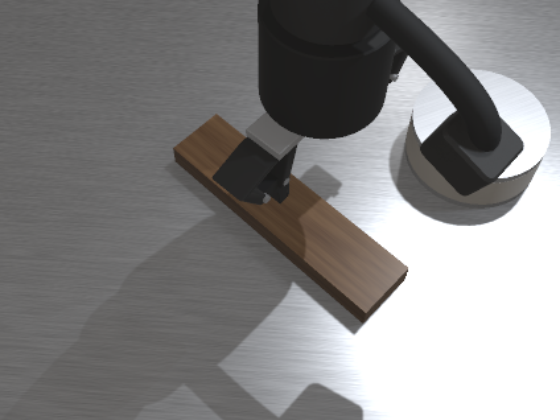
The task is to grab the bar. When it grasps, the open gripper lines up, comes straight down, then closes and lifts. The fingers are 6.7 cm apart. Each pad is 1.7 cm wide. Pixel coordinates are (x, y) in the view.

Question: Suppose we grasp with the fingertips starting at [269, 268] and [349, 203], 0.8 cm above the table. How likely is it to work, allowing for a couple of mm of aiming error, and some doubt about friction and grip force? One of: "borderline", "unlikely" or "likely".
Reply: likely
